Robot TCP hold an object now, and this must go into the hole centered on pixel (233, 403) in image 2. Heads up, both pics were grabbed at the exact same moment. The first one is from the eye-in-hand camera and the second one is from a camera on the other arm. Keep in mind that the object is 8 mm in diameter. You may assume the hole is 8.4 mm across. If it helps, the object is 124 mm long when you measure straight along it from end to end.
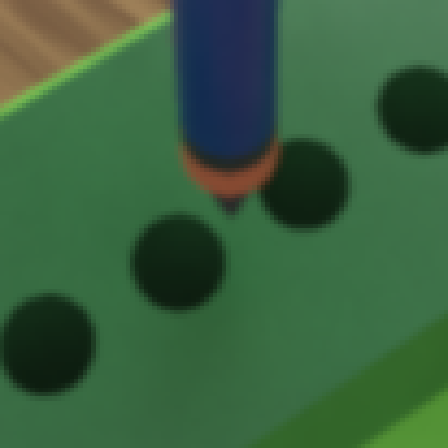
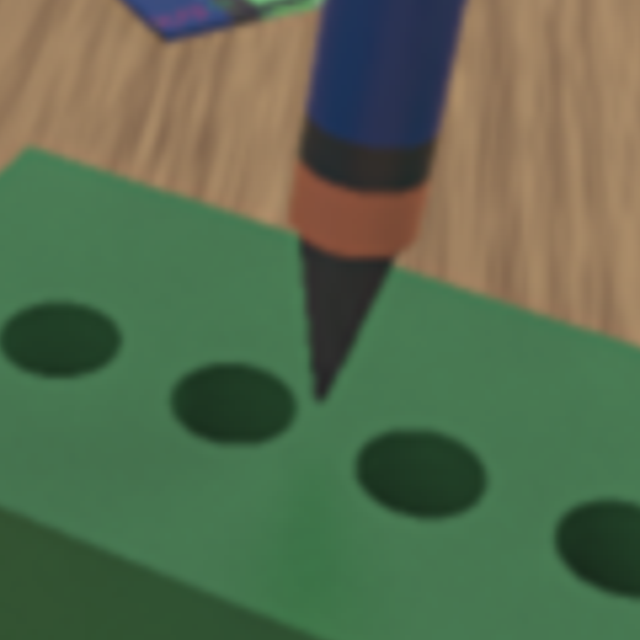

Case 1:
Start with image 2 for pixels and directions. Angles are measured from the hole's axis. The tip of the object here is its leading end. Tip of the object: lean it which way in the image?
Right
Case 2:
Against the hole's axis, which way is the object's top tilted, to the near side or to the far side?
far side
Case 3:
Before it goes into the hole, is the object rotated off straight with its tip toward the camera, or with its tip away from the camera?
It's rotated with its tip toward the camera.
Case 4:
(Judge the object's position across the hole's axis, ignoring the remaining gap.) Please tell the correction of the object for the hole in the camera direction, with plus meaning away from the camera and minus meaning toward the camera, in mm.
+1.6 mm
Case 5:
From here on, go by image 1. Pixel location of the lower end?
(231, 214)
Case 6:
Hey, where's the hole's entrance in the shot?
(178, 262)
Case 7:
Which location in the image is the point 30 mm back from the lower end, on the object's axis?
(226, 53)
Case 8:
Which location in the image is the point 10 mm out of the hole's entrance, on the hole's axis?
(177, 226)
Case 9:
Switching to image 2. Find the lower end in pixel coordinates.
(319, 399)
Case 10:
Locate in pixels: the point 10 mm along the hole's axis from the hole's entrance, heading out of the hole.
(243, 279)
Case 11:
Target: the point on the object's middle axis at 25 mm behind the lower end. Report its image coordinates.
(386, 42)
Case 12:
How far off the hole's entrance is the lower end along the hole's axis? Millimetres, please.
2.4 mm
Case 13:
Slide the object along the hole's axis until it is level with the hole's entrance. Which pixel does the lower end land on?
(316, 428)
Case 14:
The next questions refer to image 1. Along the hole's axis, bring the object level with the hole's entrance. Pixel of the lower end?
(230, 222)
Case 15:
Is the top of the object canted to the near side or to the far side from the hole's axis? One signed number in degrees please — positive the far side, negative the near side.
5
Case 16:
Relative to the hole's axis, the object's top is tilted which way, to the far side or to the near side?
far side
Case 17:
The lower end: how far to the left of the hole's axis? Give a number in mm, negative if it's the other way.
-4.6
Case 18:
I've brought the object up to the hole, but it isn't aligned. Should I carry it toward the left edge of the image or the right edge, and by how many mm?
The left edge, 4.6 mm
